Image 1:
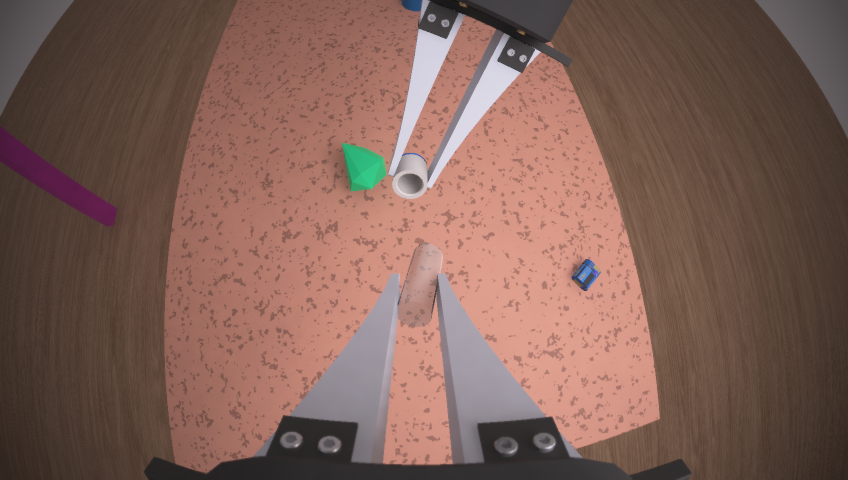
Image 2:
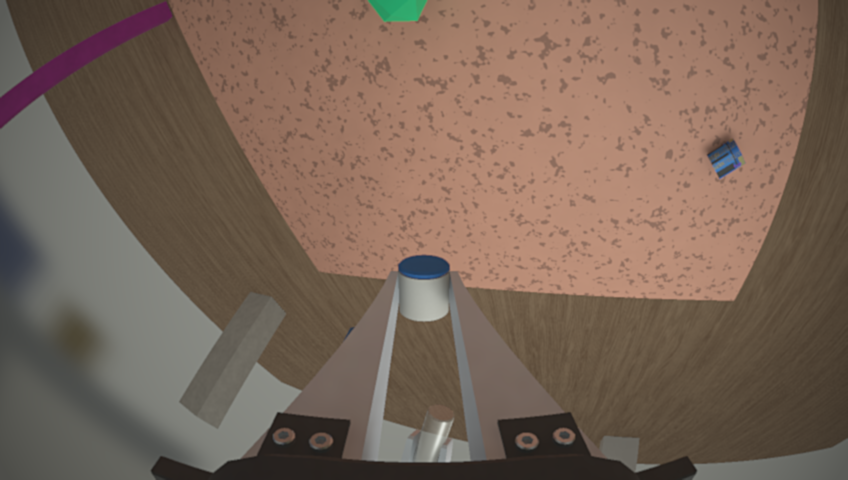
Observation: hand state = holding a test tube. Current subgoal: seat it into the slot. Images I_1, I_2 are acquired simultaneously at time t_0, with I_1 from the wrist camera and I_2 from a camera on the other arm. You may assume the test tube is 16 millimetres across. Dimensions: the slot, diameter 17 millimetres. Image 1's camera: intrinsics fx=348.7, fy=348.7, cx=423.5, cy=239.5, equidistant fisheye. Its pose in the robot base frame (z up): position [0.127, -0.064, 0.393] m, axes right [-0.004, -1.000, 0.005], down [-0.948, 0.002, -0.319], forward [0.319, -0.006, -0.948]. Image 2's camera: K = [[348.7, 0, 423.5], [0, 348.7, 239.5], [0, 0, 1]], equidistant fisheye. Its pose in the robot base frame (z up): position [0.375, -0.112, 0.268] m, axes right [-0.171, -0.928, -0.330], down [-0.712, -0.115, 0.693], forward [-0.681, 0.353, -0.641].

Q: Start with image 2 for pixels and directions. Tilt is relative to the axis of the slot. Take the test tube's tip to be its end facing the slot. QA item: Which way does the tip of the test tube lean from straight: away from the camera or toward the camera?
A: The tip leans 6° away from the camera.
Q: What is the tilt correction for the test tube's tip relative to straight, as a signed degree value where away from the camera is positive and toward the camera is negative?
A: -6°
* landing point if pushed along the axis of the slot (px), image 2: [445, 314]
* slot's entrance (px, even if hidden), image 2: [424, 308]
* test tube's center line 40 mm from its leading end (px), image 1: [415, 307]
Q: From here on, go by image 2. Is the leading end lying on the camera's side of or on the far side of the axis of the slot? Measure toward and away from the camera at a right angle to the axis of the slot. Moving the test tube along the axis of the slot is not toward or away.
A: camera's side
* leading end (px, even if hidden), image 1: [428, 255]
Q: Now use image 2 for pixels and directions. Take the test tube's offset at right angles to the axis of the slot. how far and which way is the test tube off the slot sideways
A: 10 mm right
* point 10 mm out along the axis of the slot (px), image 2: [424, 325]
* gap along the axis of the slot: 0.067 m
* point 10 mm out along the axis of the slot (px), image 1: [409, 193]
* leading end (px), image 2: [441, 412]
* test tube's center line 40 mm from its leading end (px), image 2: [426, 456]
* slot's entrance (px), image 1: [409, 184]
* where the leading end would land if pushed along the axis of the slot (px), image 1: [426, 182]
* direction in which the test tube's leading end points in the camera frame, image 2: [0.21, -0.96, -0.20]
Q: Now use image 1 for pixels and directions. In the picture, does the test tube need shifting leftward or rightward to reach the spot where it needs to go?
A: It needs shifting leftward.
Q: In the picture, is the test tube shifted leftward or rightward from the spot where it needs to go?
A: It's shifted rightward.
